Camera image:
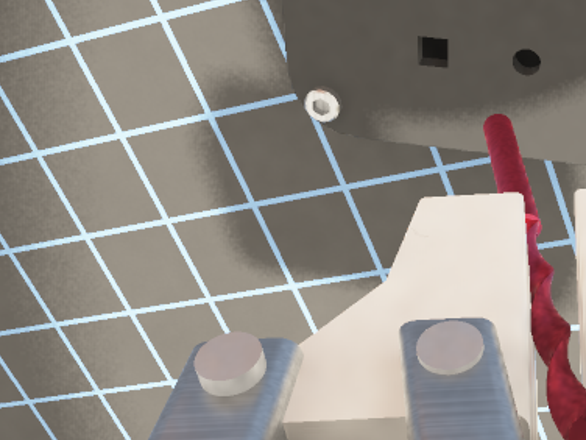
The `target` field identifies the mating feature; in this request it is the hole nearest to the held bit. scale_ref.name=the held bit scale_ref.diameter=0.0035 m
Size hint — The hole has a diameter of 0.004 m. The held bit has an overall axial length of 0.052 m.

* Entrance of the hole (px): [526, 62]
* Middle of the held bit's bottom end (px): [497, 125]
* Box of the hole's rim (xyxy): [512, 49, 540, 75]
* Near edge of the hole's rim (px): [531, 50]
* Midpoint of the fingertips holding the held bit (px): [553, 286]
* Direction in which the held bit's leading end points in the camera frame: [-0.14, -0.49, 0.86]
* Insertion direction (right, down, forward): [0.16, -0.50, 0.85]
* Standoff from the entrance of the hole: 19.8 mm
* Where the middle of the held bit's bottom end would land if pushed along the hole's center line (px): [523, 58]
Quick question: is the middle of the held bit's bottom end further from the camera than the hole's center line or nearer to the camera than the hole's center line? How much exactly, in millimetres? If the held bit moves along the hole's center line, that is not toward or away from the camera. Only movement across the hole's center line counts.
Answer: 0.3 mm nearer
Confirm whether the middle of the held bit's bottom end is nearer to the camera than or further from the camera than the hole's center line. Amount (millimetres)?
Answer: 0.3 mm nearer
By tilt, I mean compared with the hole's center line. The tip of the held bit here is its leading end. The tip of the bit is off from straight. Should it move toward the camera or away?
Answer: toward
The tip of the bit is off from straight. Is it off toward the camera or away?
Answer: away
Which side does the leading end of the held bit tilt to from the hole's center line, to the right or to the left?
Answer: Left
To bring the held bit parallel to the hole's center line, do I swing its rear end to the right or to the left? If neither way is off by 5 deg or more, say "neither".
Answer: Left
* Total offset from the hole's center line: 0.6 mm
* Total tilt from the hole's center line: 17 deg
